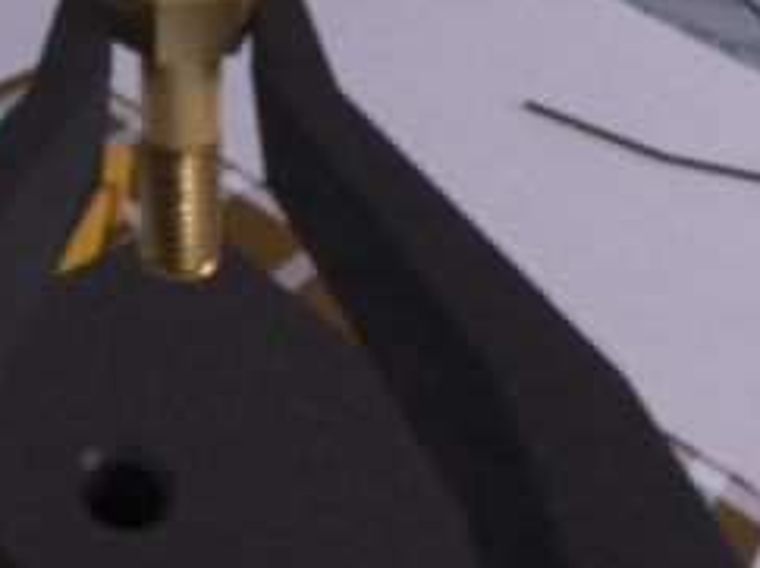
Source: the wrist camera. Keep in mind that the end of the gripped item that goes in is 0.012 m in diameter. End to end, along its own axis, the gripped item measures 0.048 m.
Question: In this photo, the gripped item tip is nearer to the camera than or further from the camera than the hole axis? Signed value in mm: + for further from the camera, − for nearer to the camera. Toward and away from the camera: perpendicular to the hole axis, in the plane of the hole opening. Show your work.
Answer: Lower end at (179, 256), hole at (124, 485)
Gap along the axis ≈ 43.2 mm
Pushed straight in, it lands at (139, 466)
Its miss has a component of 22.2 px further from the camera
Scale that way ≈ 5.16 px/mm
Offset = 22.2 / 5.16 = 4.3 mm
Final answer: 4.3

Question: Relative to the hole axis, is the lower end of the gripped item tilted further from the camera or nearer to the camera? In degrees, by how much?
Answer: 1° nearer
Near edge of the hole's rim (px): (117, 520)
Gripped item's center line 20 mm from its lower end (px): (180, 140)
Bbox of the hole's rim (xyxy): [83, 451, 165, 522]
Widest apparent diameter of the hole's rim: 83 px
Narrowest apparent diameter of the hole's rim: 69 px
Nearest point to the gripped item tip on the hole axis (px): (163, 272)
